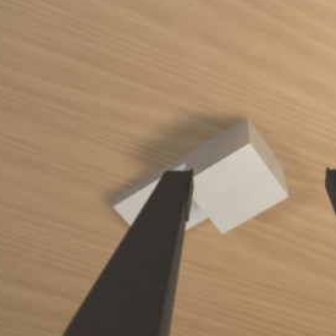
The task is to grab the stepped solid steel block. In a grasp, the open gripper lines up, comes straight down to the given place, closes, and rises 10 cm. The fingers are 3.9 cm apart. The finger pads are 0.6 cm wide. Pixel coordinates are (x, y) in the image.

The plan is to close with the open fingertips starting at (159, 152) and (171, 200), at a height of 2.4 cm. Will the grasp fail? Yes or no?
Yes
